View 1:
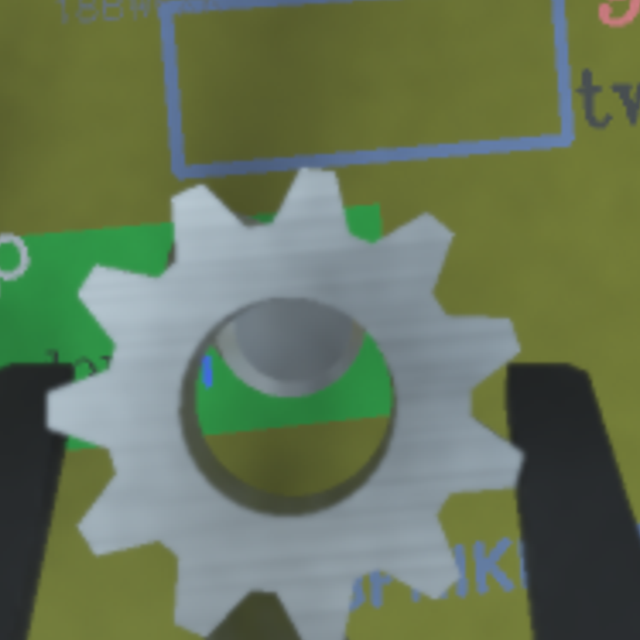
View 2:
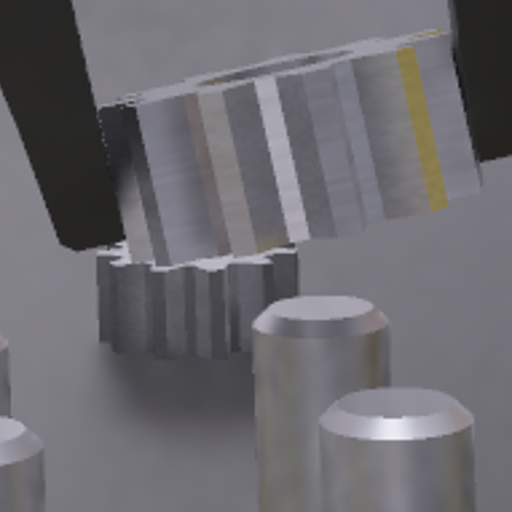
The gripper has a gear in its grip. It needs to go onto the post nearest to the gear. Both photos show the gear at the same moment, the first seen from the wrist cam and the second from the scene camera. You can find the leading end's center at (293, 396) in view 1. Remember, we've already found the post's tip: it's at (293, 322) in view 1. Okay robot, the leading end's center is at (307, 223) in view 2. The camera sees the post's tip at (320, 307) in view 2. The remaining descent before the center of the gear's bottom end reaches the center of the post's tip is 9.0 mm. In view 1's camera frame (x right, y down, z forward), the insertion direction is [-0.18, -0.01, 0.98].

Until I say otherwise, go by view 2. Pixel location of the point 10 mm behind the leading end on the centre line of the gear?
(284, 118)

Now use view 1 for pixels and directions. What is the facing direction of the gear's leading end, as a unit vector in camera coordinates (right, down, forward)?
[0.00, 0.10, 0.99]

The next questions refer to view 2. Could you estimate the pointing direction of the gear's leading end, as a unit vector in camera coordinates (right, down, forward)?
[0.22, 0.98, 0.05]

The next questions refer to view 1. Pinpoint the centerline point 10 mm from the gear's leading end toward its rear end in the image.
(289, 402)

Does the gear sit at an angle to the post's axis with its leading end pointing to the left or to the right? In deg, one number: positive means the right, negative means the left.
10

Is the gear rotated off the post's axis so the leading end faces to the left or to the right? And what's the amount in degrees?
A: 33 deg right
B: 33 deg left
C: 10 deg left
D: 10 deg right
D

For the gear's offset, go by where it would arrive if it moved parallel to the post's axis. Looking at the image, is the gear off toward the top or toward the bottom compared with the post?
It's off toward the bottom of the image.

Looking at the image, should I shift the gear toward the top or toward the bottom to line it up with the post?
Shift it toward the top of the image.

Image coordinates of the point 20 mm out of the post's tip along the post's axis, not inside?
(335, 354)

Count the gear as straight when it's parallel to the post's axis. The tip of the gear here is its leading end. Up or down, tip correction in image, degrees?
Up 6°

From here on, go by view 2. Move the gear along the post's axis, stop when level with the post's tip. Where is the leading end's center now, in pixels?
(310, 319)

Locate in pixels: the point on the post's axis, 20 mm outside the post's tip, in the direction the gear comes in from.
(314, 97)

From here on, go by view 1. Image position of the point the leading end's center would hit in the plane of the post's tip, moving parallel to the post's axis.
(277, 379)

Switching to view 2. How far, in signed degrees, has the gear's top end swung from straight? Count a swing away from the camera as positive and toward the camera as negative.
+5°

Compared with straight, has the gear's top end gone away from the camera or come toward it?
Away
